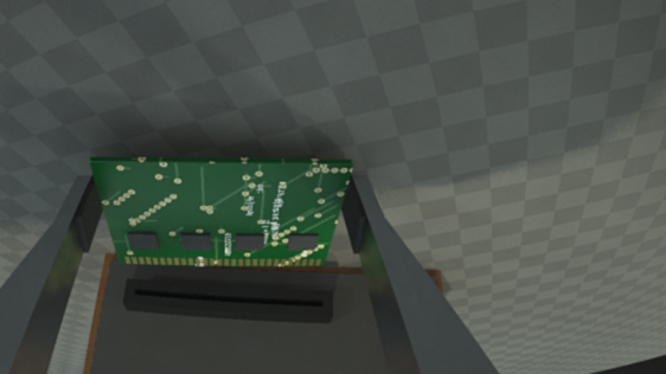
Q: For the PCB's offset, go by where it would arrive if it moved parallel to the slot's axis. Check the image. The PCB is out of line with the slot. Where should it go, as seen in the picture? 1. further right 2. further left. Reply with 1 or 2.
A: 1

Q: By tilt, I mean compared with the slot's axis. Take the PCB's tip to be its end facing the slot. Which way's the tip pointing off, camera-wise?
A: Toward the camera.

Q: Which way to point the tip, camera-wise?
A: Away from the camera.

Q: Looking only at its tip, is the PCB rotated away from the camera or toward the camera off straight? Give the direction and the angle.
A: Toward the camera, 6.4°

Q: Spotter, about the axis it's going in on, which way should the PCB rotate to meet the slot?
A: Clockwise

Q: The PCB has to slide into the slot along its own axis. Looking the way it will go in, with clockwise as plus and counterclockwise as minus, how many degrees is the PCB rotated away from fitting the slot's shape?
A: -4.0°

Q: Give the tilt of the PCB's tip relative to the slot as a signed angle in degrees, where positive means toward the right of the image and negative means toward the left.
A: -1.7°

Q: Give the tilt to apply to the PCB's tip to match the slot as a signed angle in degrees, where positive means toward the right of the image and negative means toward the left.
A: +1.7°

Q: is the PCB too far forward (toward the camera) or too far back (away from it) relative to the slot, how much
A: too far back, 4.1 mm

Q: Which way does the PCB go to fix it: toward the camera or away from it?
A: Toward the camera, 4.1 mm.
